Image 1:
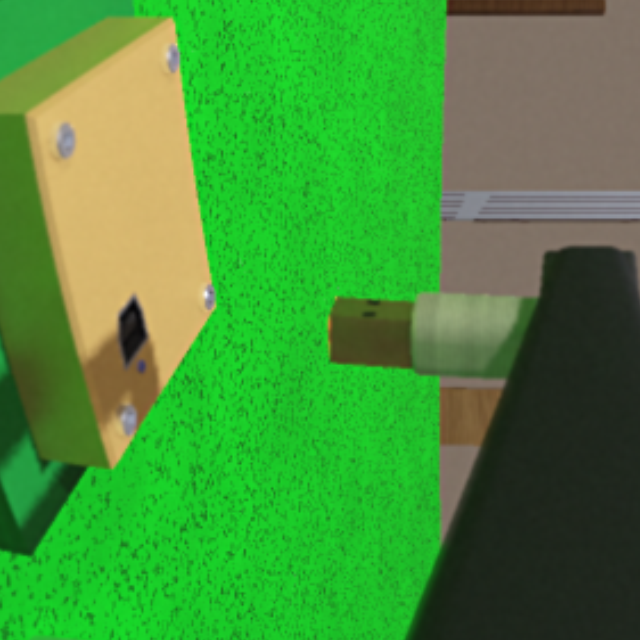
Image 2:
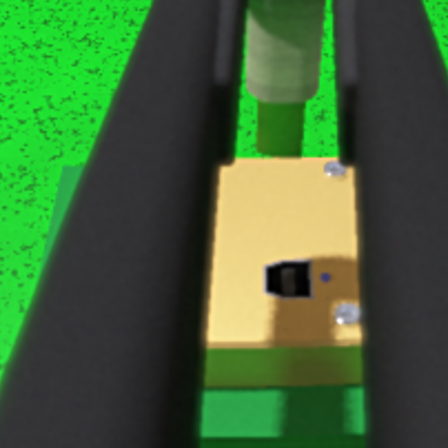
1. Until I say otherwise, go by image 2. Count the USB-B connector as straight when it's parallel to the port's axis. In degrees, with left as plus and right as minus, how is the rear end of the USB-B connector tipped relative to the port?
-3°
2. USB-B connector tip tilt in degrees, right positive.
-3
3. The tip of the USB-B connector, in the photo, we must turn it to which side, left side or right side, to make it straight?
right
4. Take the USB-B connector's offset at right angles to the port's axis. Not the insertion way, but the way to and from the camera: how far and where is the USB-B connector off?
2.7 mm too far from the camera
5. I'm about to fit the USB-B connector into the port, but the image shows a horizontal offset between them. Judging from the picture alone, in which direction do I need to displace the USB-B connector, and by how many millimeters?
Right, 1.1 mm.
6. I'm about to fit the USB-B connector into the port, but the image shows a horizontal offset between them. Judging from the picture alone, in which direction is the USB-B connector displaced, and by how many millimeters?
Left, 1.1 mm.
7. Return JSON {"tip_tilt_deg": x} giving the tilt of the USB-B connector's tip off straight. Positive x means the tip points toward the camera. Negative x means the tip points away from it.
{"tip_tilt_deg": 2}
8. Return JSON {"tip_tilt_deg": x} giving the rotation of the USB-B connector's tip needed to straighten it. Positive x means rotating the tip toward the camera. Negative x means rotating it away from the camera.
{"tip_tilt_deg": -2}
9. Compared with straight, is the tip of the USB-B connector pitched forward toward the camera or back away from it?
The tip is pitched forward toward the camera.
